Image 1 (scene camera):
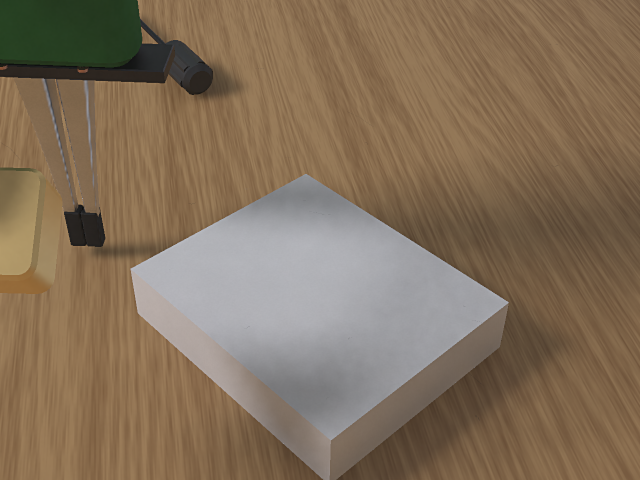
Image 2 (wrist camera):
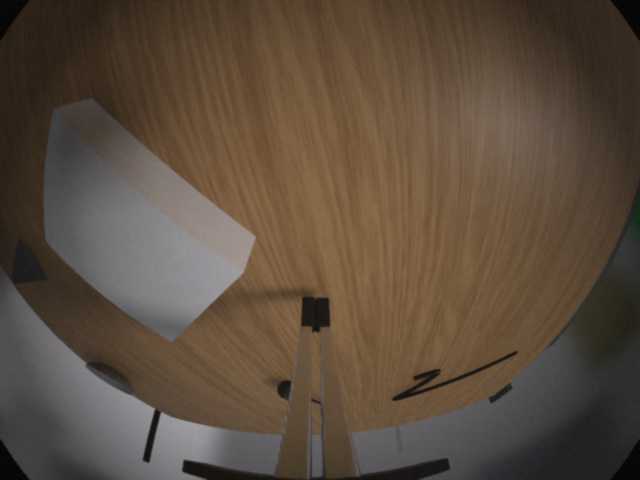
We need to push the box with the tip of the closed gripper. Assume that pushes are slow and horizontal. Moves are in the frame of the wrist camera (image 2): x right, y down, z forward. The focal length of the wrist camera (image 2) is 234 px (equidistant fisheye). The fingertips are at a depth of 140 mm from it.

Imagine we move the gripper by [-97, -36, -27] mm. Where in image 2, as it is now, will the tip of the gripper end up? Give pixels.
[150, 242]

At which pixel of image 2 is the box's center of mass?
[120, 239]

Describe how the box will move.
It slides along with almost no turn.
